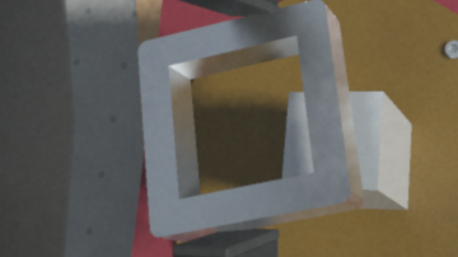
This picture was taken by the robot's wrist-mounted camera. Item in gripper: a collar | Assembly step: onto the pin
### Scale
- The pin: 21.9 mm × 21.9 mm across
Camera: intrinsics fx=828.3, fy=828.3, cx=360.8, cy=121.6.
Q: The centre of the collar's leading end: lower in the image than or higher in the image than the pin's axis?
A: higher
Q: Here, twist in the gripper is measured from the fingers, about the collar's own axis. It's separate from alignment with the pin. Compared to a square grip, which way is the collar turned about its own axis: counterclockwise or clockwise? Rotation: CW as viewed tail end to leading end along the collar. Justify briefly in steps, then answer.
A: Across its leading end, its midline runs from [247, 36] to [267, 226]
Square in the fingers, that would run from [265, 34] to [247, 227]
So it's rolled about 12° counterclockwise
So: counterclockwise
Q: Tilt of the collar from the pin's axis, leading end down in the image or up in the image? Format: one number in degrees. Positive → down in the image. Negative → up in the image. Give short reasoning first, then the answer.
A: Leading end at [257, 128]
10 mm back along its center line: [238, 117]
If it were straight, that would be at [238, 117]
The difference has a component of 0.0 px up in the image
At about 4.84 px/mm, that's 0.0 / 4.84 = 0.0 mm
Its tail end leans asin(0.0 / 10) = 0° that way
So: 0
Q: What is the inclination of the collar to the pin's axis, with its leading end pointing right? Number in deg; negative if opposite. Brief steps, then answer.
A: Leading end at [257, 128]
10 mm back along its center line: [238, 117]
If it were straight, that would be at [238, 117]
The difference has a component of 0.2 px left
At about 4.65 px/mm, that's 0.2 / 4.65 = 0.0 mm
Its tail end leans asin(0.0 / 10) = 0° that way
So: 0
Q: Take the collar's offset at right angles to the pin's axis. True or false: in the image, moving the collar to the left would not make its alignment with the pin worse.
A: False
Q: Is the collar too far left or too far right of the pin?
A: left
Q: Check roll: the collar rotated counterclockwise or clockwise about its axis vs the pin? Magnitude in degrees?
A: counterclockwise, 12 degrees
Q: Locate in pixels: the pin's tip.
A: [332, 139]
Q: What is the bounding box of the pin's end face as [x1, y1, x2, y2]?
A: [281, 91, 382, 190]
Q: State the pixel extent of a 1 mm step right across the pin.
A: 4.3
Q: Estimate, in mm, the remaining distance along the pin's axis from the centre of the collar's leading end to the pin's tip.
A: 11.5 mm
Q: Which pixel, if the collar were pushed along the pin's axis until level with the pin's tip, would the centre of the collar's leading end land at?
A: [276, 139]
